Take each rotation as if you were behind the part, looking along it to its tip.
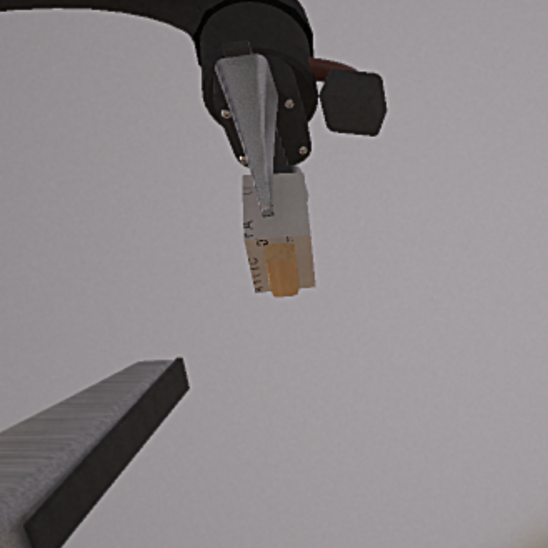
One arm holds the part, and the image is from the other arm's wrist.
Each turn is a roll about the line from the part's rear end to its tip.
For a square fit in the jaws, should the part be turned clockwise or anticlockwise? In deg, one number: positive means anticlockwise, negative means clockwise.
-9
